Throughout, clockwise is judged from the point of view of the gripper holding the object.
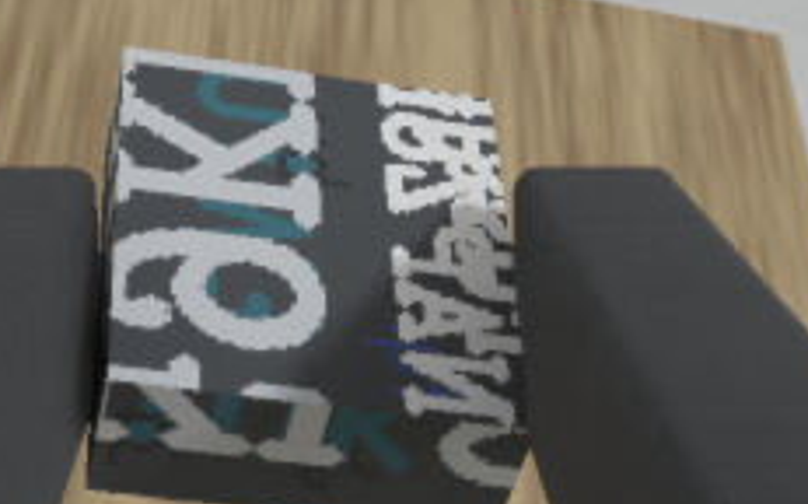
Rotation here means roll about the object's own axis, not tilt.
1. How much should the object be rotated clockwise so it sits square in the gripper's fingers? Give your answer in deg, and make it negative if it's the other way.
-12

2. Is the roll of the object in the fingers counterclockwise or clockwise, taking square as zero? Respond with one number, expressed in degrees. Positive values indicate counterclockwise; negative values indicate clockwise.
-12
